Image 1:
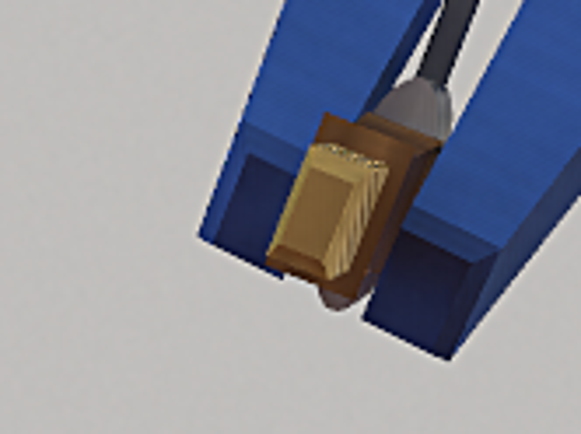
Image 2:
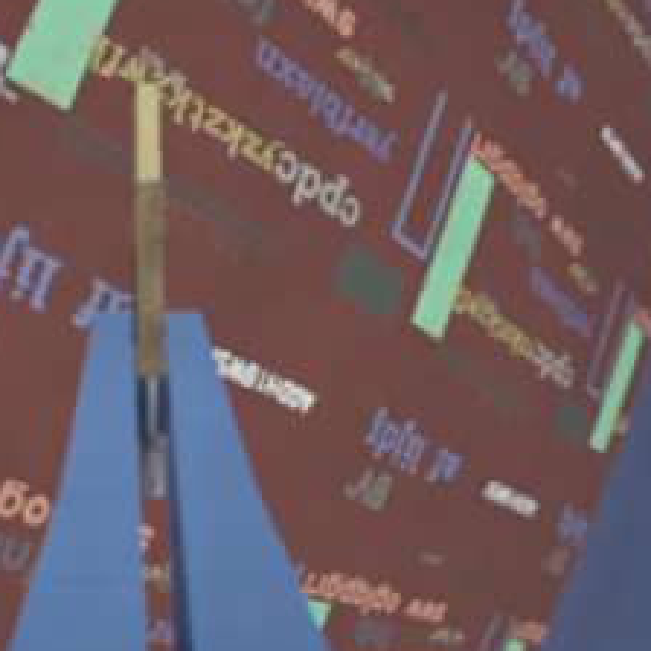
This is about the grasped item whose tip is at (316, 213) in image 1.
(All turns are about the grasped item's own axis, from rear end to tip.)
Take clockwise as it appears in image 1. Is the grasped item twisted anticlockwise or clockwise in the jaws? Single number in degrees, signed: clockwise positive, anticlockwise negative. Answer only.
-4.6
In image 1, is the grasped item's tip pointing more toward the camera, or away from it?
toward
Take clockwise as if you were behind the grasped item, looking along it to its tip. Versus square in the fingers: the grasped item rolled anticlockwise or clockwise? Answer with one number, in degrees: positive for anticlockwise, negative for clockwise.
-4.6
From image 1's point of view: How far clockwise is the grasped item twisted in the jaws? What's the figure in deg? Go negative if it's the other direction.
-4.6
